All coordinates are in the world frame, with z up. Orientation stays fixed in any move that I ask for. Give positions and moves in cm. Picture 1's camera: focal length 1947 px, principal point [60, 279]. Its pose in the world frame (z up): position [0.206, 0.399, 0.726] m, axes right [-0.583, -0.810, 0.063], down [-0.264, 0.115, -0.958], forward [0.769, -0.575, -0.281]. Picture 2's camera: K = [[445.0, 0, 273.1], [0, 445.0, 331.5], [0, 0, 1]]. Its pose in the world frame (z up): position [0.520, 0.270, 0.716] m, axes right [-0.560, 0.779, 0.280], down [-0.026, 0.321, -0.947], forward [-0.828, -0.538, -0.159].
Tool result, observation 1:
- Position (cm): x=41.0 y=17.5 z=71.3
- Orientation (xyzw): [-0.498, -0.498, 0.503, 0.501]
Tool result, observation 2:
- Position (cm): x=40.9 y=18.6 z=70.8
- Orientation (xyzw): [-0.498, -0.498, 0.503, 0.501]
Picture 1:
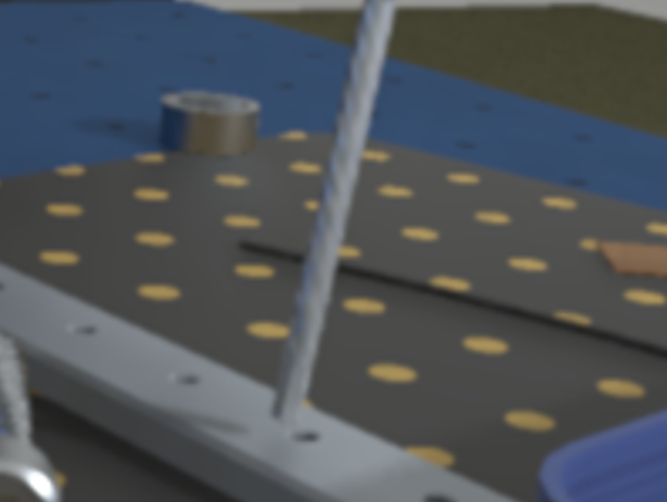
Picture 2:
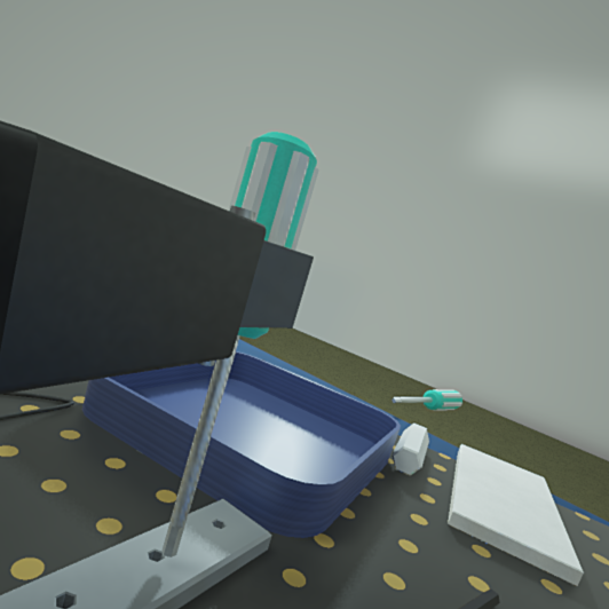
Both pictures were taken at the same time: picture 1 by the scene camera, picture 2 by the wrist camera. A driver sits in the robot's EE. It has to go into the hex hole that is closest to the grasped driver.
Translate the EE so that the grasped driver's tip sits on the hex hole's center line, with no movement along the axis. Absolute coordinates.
x=40.9 y=18.1 z=70.8
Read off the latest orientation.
[-0.498, -0.498, 0.503, 0.501]
